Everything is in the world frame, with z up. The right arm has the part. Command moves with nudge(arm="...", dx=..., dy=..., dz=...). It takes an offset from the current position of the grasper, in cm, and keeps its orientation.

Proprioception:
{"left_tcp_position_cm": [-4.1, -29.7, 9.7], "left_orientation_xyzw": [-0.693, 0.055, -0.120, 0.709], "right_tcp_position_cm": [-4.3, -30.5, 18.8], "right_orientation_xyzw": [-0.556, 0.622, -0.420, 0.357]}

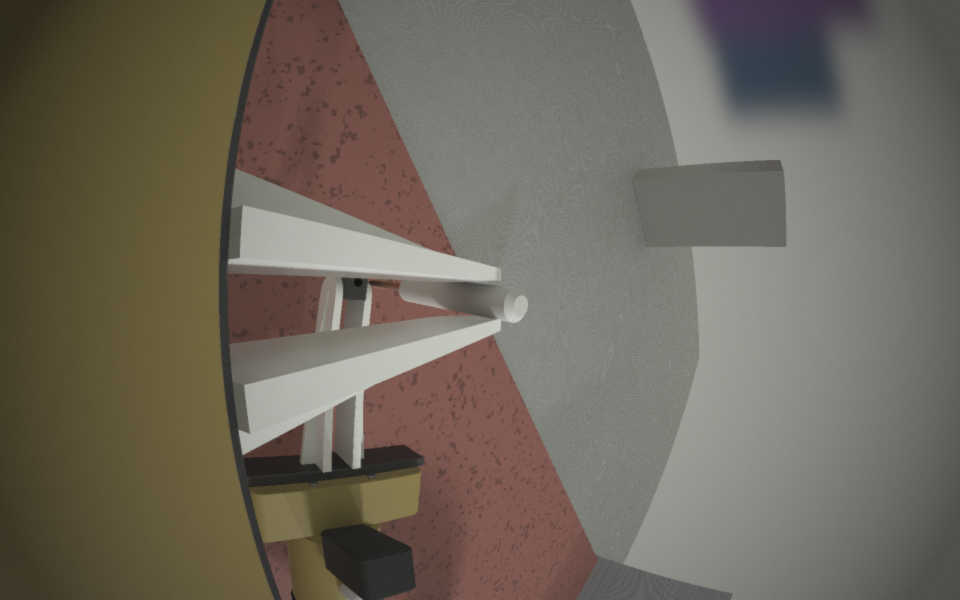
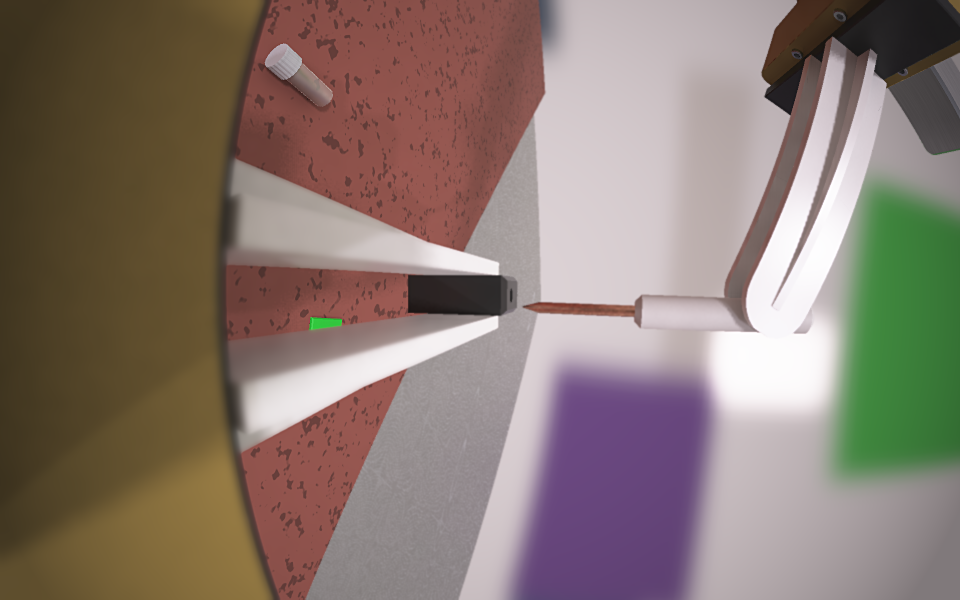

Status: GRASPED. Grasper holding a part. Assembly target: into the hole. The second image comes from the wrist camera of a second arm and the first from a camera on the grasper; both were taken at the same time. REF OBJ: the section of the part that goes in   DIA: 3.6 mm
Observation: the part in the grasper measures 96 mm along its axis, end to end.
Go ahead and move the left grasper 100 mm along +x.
nudge(arm="left", dx=10.0, dy=0.0, dz=0.0)
